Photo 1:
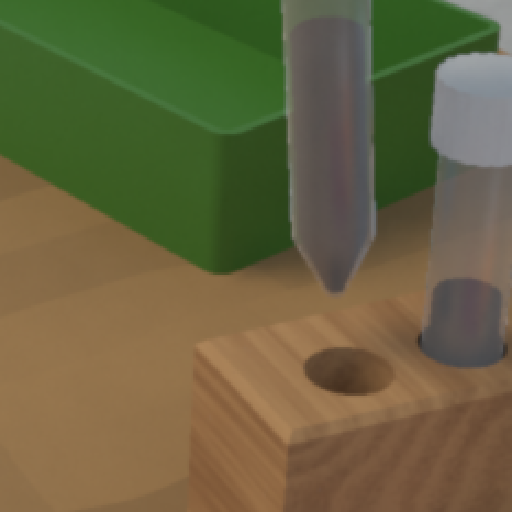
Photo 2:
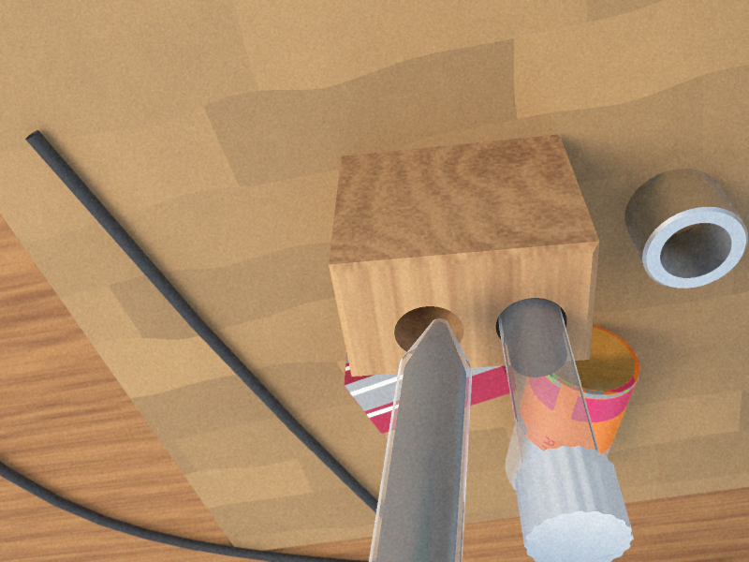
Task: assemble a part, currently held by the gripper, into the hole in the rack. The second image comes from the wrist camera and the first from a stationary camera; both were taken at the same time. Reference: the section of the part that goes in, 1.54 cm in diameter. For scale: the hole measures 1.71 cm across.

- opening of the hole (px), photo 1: [349, 371]
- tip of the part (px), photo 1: [335, 291]
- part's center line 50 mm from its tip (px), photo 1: [328, 71]
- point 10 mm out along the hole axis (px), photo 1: [352, 326]
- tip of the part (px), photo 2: [440, 324]
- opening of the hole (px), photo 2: [429, 332]
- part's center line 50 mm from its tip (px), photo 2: [418, 528]
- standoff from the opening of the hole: 0.0104 m
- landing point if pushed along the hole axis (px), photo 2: [438, 294]
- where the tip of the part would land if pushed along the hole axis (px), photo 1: [331, 337]
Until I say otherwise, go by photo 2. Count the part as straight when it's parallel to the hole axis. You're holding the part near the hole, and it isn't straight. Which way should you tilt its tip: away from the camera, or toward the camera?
away
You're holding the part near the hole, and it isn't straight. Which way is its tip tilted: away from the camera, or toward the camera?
toward
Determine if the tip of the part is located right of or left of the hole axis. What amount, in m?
right, 0.0027 m
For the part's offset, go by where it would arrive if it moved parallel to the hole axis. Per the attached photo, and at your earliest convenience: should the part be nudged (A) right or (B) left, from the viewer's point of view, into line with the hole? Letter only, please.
B
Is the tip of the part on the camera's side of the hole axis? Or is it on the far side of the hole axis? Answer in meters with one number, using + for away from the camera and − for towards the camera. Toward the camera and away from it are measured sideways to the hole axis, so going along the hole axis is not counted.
-0.0120
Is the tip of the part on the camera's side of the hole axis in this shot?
yes
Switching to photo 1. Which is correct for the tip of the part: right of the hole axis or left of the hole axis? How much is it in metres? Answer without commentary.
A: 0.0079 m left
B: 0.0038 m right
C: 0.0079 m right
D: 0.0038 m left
D
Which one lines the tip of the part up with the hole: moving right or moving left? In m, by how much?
right, 0.0038 m
